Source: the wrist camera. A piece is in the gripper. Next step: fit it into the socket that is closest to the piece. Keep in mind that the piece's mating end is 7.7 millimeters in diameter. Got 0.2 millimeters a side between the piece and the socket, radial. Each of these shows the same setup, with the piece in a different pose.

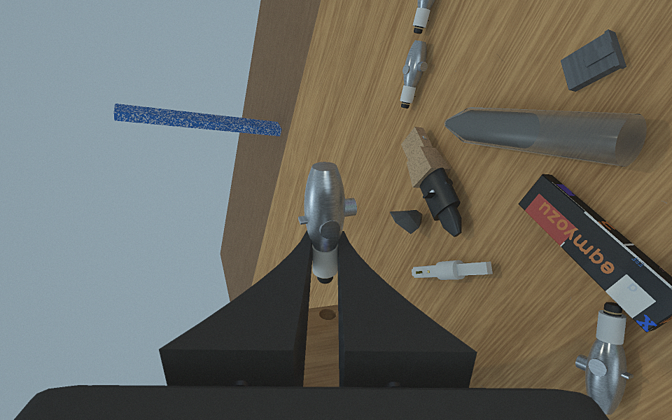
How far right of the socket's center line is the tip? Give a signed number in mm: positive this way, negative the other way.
-2.5
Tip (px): (325, 279)
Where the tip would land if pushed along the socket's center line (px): (323, 309)
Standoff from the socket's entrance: 18.1 mm

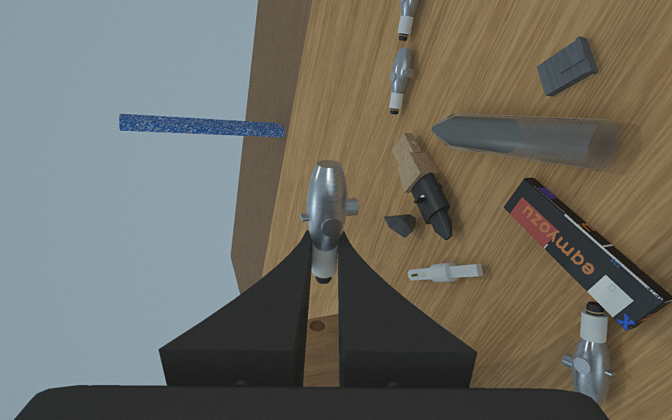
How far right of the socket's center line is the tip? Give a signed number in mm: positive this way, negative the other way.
+2.8
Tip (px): (323, 279)
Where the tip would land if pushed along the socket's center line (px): (323, 328)
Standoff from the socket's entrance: 30.0 mm

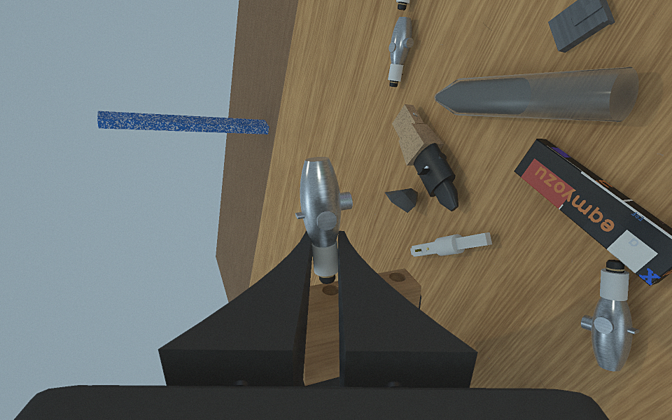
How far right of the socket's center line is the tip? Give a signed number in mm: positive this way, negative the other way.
-1.6
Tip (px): (327, 280)
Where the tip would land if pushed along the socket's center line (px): (327, 292)
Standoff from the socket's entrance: 6.7 mm

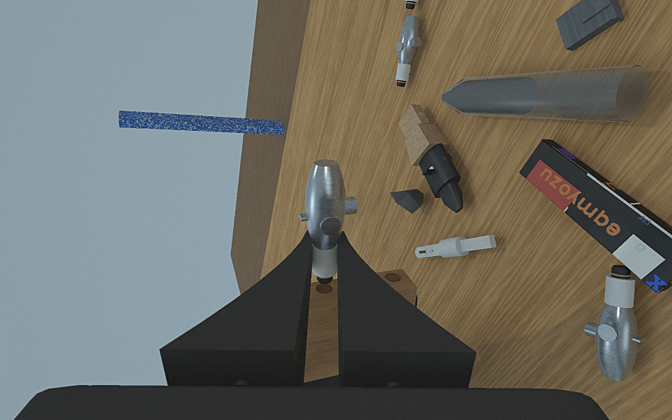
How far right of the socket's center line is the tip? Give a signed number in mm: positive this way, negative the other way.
0.0
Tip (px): (324, 280)
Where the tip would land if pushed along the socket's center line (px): (324, 288)
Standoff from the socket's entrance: 4.6 mm

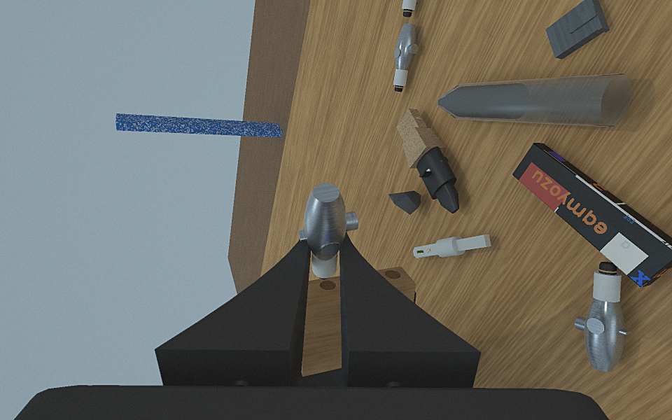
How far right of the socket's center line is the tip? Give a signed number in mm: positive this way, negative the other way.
-2.0
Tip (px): (324, 273)
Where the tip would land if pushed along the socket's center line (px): (324, 285)
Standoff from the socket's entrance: 7.3 mm

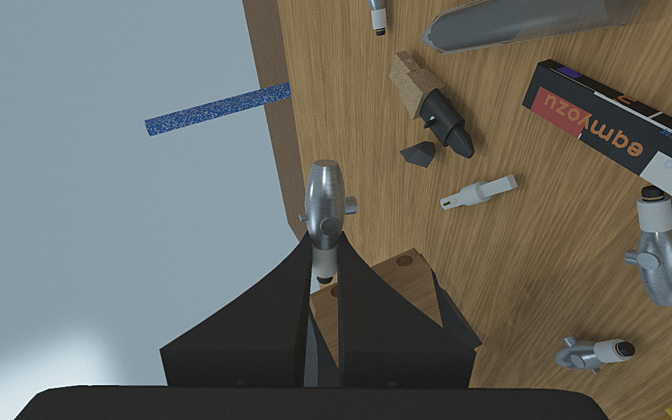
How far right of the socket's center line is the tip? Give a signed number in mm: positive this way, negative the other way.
-4.4
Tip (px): (324, 280)
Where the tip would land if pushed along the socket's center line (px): (330, 293)
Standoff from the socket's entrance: 9.2 mm

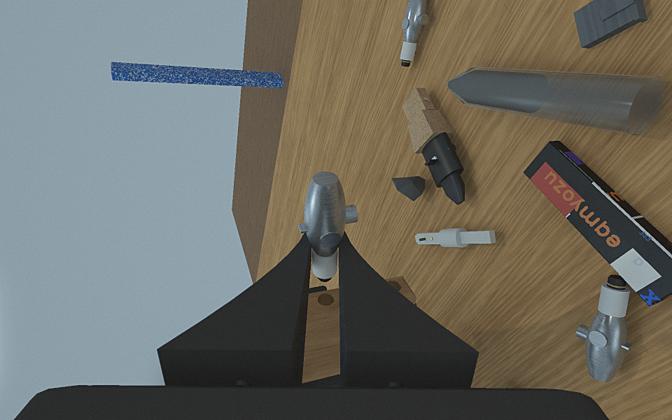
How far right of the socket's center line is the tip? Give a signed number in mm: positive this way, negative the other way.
-0.8
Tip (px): (324, 276)
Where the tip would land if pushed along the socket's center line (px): (324, 292)
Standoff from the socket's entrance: 10.6 mm
